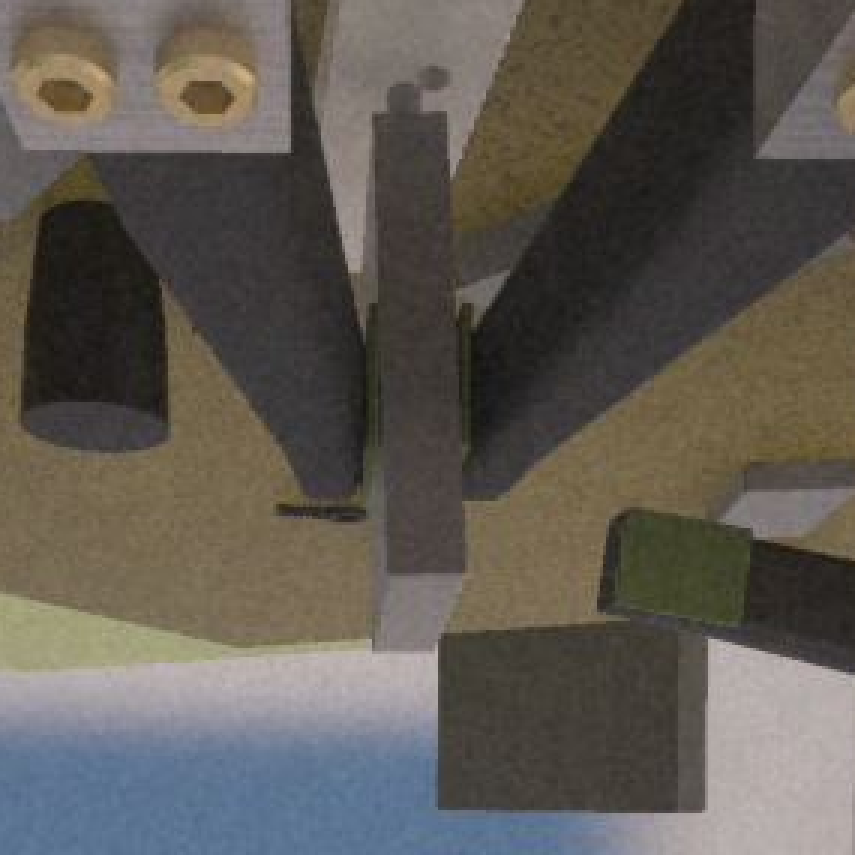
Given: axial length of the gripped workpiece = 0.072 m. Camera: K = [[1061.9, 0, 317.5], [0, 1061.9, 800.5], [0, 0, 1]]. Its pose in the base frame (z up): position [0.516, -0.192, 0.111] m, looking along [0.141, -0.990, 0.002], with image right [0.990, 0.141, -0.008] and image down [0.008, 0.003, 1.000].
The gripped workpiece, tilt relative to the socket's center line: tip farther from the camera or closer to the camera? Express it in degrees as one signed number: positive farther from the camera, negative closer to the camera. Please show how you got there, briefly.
If it were straight, the gripped workpiece would be seen about 59° from end-on
It's seen about 52° from end-on
Its rear end leans 59 - 52 = 7° closer to the camera, so its tip points farther from the camera
Answer: 7
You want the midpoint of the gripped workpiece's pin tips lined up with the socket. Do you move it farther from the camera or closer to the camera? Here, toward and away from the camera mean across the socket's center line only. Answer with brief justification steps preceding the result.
Tip at (397, 153), socket at (416, 131)
Gap along the axis ≈ 4.2 mm
Pushed straight in, it lands at (397, 125)
Its miss has a component of 6.5 px closer to the camera
Scale that way ≈ 4.21 px/mm
Offset = 6.5 / 4.21 = 1.5 mm
Answer: farther
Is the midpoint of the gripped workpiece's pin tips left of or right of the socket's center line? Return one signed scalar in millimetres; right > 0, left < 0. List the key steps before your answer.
Tip at (397, 153), socket at (416, 131)
Gap along the axis ≈ 4.2 mm
Pushed straight in, it lands at (397, 125)
Its miss has a component of 18.8 px left
Scale that way ≈ 6.71 px/mm
Offset = 18.8 / 6.71 = 2.8 mm
Answer: -2.8
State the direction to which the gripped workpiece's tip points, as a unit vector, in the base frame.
[-0.01, -0.13, -0.99]
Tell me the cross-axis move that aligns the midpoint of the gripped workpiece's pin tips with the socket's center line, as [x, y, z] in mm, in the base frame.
[3.1, -0.9, 0.0]
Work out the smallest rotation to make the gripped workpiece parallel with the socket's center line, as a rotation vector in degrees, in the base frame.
[8, -1, 0]
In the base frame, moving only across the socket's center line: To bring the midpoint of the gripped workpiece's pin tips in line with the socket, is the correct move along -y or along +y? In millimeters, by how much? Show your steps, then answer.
Move right ≈ 2.8 mm, along [0.98, 0.22, 0.00]
Move farther from the camera ≈ 1.6 mm, along [0.22, -0.98, 0.00]
y: 2.8 × 0.22 + 1.6 × -0.98 = -1.0 mm
Answer: 1.0 mm -y
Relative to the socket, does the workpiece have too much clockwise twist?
No.
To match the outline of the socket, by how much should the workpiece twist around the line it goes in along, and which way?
Clockwise, 6°.
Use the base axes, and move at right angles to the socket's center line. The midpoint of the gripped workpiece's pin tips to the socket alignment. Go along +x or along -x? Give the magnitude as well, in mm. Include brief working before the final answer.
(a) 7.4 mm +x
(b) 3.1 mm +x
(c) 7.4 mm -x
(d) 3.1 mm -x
Move right ≈ 2.8 mm, along [0.98, 0.22, 0.00]
Move farther from the camera ≈ 1.6 mm, along [0.22, -0.98, 0.00]
x: 2.8 × 0.98 + 1.6 × 0.22 = 3.1 mm
Answer: b
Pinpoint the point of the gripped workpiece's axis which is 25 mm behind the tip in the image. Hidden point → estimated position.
(402, 310)
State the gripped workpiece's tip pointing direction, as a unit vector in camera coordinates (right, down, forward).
[-0.02, -0.99, 0.13]
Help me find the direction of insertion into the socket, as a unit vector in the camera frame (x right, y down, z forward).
[0.01, -1.00, 0.00]
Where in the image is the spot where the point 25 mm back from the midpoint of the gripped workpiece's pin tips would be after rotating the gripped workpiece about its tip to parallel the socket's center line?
(395, 321)
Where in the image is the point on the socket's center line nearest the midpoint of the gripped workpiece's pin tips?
(415, 159)
